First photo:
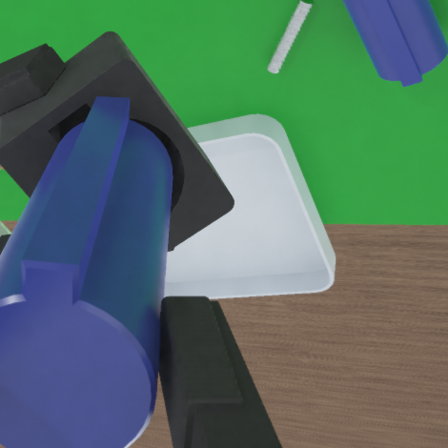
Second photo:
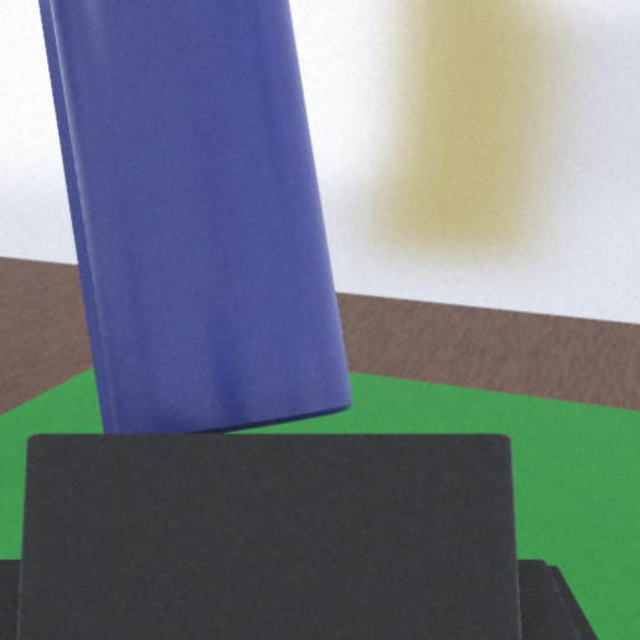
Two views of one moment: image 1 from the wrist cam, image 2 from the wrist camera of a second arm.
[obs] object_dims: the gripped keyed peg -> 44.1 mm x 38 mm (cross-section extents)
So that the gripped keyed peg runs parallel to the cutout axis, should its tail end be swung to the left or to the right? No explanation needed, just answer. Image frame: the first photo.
Right
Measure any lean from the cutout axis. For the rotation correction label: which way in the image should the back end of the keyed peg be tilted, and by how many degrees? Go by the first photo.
Right, 12°
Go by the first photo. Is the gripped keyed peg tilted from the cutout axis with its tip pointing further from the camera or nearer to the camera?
Further
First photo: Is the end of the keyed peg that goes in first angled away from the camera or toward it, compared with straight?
away
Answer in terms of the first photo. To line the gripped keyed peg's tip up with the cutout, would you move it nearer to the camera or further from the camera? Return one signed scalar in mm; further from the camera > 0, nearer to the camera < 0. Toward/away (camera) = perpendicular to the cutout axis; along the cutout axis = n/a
5.1
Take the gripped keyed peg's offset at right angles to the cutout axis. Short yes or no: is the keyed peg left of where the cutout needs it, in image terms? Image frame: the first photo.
Yes
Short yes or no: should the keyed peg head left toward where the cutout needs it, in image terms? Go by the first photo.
No
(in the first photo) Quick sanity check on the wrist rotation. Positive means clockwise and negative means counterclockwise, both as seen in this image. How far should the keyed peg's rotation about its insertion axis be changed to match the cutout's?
-37°
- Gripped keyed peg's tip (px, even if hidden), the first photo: (111, 173)
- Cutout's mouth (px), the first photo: (117, 180)
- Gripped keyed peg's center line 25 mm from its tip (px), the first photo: (101, 207)
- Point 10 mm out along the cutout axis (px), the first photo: (121, 194)
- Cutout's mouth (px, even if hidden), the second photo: (269, 452)
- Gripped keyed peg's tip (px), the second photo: (236, 426)
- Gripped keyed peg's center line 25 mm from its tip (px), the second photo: (212, 273)
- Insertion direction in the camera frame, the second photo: [0.00, 0.98, -0.19]
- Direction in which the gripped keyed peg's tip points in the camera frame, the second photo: [0.15, 0.99, -0.02]
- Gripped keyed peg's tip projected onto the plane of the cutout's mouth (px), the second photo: (236, 453)
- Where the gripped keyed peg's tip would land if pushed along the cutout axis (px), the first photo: (109, 168)
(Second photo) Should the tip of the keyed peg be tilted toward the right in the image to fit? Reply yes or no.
no
